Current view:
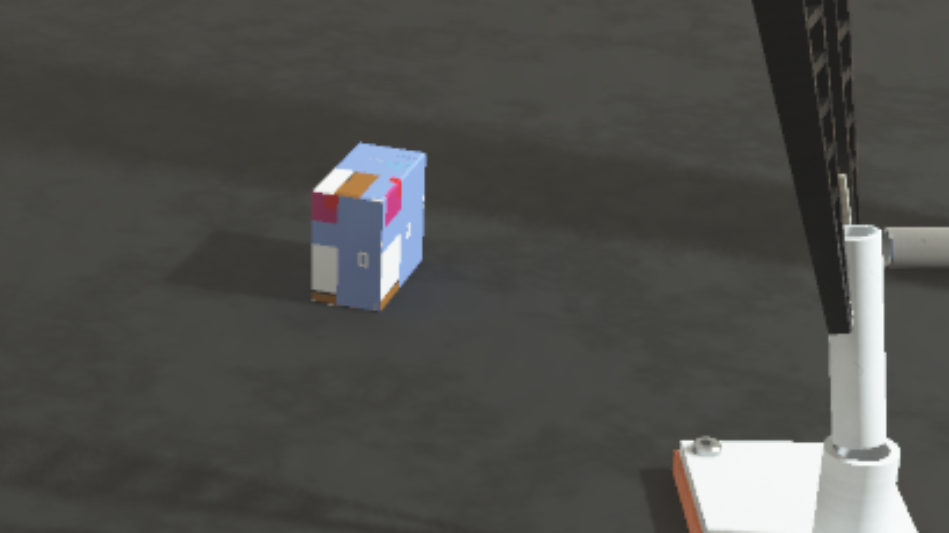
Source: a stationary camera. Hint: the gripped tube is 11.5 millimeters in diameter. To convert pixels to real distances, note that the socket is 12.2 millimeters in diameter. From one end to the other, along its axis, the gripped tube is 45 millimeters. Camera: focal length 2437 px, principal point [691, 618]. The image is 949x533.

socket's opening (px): [861, 448]
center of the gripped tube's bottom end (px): [859, 439]
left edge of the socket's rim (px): [833, 444]
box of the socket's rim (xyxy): [833, 435, 890, 461]
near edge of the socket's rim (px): [860, 461]
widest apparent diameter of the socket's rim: 57 px
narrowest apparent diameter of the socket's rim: 25 px
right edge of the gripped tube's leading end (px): [886, 439]
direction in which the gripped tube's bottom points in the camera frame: [0.06, 0.91, 0.41]
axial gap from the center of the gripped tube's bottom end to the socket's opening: 0.23 cm
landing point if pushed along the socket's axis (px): [858, 449]
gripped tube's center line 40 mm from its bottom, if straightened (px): [883, 264]

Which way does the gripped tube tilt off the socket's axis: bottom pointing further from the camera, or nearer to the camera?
nearer

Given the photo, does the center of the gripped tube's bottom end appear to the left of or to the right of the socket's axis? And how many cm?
left, 0.08 cm

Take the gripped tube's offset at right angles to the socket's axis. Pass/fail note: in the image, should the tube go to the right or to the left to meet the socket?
To the right
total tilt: 11 degrees
